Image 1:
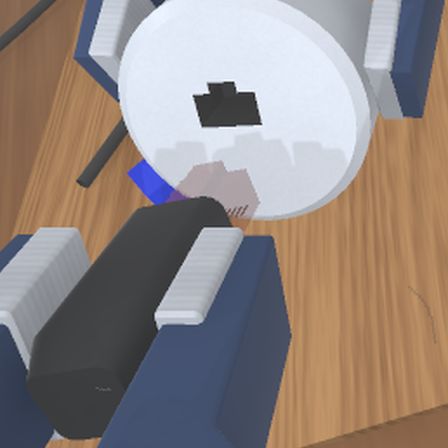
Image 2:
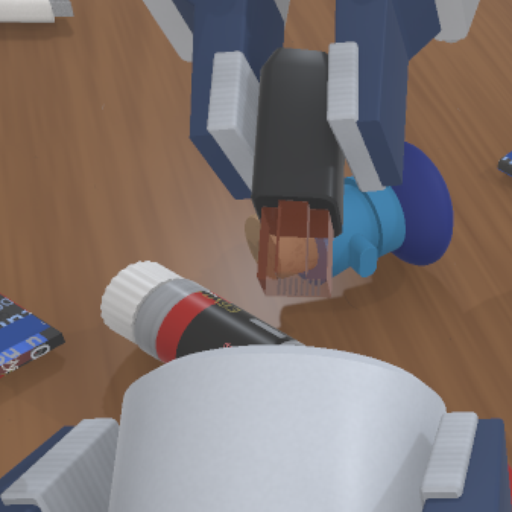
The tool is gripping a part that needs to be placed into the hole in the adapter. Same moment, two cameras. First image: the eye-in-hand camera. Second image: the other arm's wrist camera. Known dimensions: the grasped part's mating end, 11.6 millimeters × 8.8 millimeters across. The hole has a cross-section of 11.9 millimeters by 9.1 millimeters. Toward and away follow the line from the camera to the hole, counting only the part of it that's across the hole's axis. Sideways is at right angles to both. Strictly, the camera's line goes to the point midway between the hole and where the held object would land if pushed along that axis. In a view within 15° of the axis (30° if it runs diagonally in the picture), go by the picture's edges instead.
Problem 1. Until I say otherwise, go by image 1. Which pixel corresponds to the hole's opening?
(227, 110)

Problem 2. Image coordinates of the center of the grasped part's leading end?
(221, 190)

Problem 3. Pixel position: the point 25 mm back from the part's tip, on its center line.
(167, 276)

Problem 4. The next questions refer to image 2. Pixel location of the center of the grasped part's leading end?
(295, 288)

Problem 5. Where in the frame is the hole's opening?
(308, 396)

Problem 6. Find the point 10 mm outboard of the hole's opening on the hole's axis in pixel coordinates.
(310, 341)

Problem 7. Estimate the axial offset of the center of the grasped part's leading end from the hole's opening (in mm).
23.3

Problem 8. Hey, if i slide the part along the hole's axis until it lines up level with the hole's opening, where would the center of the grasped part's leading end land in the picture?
(290, 408)

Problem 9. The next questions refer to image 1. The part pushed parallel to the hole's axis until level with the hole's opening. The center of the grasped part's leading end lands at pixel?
(256, 130)

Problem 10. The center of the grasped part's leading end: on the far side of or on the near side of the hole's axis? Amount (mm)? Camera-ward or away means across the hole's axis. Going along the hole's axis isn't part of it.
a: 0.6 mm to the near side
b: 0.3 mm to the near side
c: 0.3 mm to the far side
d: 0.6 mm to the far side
d

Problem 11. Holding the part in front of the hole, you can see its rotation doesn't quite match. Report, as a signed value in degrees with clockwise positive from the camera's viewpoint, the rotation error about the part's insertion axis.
-9 degrees

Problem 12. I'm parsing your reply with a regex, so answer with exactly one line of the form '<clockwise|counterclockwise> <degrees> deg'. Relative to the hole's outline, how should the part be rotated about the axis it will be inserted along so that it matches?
clockwise 9 deg

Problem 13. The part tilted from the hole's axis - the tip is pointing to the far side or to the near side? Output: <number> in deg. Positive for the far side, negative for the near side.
0

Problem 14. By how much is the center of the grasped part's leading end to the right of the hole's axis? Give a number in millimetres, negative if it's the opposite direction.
6.4

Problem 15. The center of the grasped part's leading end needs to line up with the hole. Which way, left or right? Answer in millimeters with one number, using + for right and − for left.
-6.4

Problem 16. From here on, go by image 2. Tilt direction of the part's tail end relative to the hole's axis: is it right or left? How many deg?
0°

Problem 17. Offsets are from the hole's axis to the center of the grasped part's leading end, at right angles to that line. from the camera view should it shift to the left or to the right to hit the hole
to the right

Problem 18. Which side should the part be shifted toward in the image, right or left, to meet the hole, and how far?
Right, 2.8 mm

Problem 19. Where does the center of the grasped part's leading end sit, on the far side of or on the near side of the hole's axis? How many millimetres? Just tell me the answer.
5.8 mm to the far side

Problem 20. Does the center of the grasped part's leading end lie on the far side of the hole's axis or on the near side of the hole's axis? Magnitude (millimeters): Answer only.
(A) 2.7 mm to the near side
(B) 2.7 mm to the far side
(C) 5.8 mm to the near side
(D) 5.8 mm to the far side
D
